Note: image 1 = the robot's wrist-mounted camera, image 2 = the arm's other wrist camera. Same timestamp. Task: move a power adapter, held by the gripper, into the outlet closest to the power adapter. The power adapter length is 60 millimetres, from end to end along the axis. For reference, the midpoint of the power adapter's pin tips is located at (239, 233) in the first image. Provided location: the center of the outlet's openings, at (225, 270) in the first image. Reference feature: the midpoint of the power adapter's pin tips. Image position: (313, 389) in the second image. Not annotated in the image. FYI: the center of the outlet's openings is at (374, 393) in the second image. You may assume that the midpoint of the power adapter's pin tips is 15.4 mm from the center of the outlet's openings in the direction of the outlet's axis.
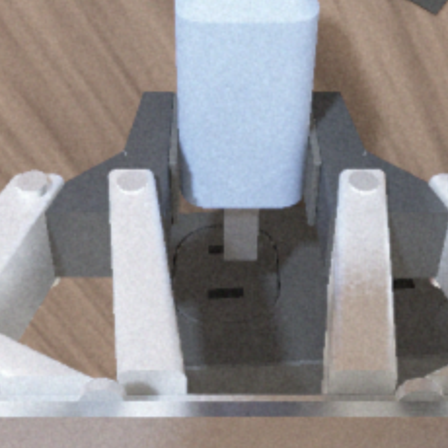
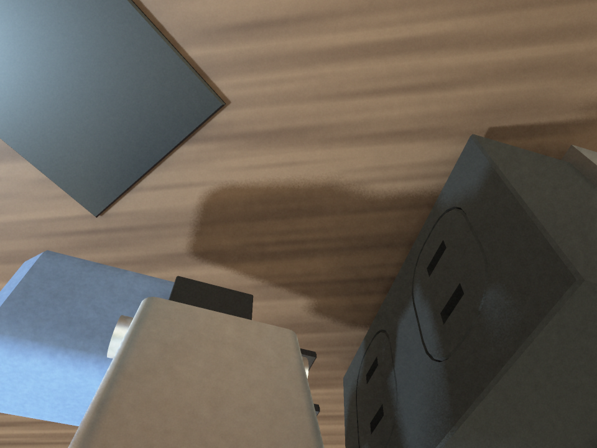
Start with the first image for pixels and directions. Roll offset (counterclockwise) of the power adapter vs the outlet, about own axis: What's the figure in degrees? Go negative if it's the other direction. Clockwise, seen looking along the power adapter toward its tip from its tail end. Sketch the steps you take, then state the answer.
Across its tip, its midline runs from (223, 233) to (254, 233)
Matched to the outlet, that would run from (223, 233) to (254, 233)
So it's rolled about 0°
=> 0

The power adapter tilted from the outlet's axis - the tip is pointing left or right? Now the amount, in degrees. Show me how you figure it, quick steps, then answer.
Tip at (239, 233)
50 mm back along its center line: (244, 21)
If it were straight, that would be at (218, 11)
The difference has a component of 23.9 px right
At about 5.92 px/mm, that's 23.9 / 5.92 = 4.0 mm
Its tail end leans asin(4.0 / 50) = 5° that way, so its tip points left
=> 5 degrees left

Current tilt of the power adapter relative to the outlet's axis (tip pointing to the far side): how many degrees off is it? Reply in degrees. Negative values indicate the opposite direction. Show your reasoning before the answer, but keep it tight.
If it were straight, the power adapter would be seen about 47° from end-on
It's seen about 43° from end-on
Its tail end leans 47 - 43 = 4° to the near side, so its tip points to the far side
=> 4

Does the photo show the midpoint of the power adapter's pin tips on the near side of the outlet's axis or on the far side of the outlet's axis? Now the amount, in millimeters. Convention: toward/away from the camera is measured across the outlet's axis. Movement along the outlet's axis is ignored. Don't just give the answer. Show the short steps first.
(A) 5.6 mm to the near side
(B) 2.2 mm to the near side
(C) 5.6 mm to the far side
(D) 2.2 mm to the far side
The first image: tip at (239, 233), outlet at (225, 270)
The second image: tip at (313, 389), outlet at (374, 393)
Let g be the gap along the axis, d the offset away from the first image's camera, and s the offset to the right in the first image
s ≈ 3.6 mm
In the first image it looks 6.8 mm out along the axis: 0.7 g + 0.71 d - 0.01 s = 6.8
In the second image it looks 1.8 mm across the axis (down is positive): -0.75 d - 0.67 s = 1.8
Solving: g = 15.5 mm, d = -5.6 mm
=> A

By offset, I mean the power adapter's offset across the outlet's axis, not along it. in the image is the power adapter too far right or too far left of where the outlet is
too far right

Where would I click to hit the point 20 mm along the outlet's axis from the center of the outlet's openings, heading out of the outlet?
(217, 198)

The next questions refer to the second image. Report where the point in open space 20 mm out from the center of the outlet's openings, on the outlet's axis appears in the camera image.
(289, 374)

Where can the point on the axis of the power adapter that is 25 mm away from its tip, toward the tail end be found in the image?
(194, 363)

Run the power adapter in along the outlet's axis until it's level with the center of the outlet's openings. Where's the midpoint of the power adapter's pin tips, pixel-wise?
(383, 404)

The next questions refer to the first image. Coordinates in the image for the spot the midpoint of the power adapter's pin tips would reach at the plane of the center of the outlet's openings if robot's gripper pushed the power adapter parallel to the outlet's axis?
(244, 288)

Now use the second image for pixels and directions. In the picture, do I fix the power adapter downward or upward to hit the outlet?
Fix it upward in the picture.

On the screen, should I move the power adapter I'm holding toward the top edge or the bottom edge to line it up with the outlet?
top
